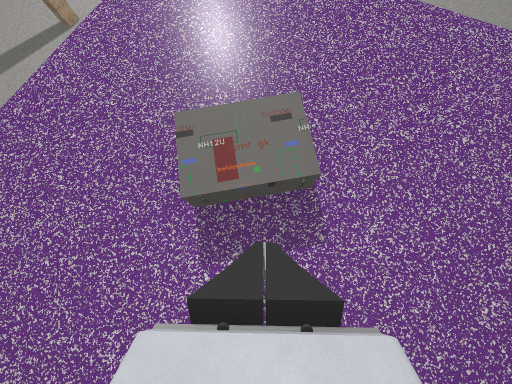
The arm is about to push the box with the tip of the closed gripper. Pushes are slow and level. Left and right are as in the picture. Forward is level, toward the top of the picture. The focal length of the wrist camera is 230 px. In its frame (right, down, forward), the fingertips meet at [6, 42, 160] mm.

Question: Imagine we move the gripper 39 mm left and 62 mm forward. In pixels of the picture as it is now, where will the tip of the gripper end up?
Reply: [213, 169]

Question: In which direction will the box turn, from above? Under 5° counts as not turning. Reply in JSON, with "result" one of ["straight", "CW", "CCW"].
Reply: {"result": "CW"}
